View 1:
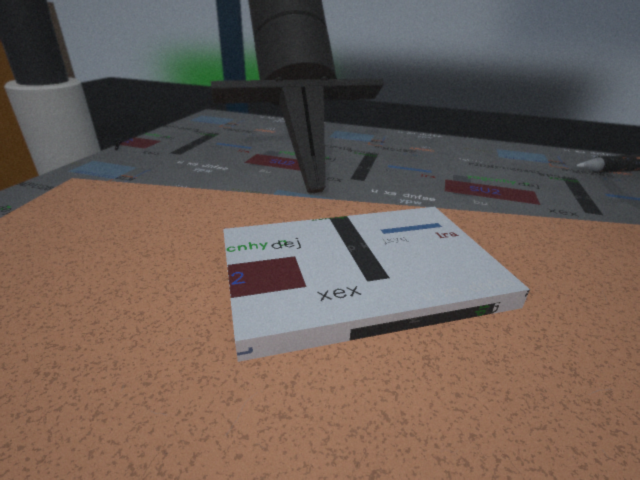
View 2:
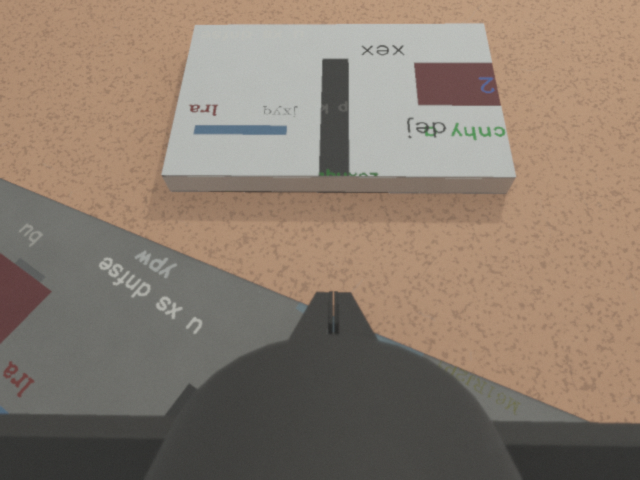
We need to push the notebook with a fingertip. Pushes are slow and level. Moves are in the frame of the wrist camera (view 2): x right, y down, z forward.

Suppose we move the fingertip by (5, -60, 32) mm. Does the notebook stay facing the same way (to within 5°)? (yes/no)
yes

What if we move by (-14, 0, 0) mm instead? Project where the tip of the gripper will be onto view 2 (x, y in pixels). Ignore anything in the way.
(291, 303)
